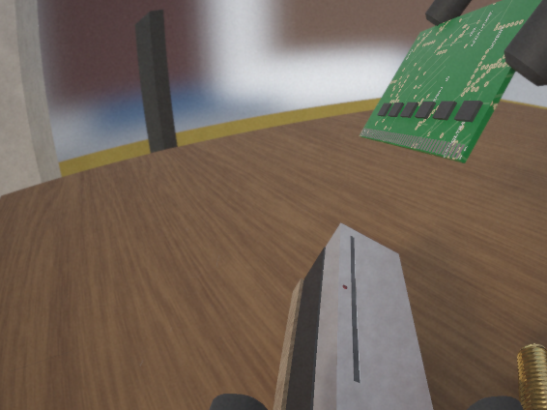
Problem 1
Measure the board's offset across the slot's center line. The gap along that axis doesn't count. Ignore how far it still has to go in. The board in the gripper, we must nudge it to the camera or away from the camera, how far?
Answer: Away from the camera, 5 mm.
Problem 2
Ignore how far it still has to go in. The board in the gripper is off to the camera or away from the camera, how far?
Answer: To the camera, 5 mm.
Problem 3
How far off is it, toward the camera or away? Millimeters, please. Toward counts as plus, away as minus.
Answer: +5 mm
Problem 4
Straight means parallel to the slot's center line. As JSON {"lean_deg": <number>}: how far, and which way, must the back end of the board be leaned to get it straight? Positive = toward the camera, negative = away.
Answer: {"lean_deg": 14}
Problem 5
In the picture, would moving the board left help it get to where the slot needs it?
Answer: No
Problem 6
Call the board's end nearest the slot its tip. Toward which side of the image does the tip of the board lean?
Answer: Right
